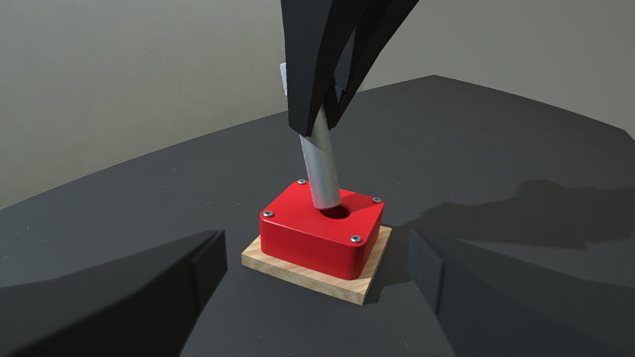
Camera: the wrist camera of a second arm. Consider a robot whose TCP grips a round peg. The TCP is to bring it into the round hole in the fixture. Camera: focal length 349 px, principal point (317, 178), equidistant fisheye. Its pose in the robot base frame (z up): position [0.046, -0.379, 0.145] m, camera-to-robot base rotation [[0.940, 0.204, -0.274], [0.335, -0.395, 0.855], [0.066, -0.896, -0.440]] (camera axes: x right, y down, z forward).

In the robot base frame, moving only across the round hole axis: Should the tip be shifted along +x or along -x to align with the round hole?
+x
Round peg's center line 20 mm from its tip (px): (322, 173)

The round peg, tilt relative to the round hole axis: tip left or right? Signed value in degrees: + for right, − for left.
15.8

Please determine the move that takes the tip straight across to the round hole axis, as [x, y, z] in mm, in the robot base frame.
[4.5, 1.0, 0.0]

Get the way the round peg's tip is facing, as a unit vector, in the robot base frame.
[0.31, -0.12, -0.94]
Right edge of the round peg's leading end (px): (339, 204)
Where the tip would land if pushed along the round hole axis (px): (328, 209)

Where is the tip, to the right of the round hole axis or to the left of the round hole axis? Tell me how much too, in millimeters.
Left, 4.6 mm

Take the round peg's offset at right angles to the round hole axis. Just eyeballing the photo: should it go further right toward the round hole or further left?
It should go further right.

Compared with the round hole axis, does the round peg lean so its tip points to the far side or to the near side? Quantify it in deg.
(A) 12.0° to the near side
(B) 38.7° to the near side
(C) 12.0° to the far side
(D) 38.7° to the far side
A

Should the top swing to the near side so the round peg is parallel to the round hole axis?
Yes
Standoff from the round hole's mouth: 2.4 mm
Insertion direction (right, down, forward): [-0.07, 0.90, 0.44]

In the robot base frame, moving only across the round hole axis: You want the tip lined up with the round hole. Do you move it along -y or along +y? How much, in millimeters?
+y, 1.0 mm
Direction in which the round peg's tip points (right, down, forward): [0.19, 0.96, 0.22]
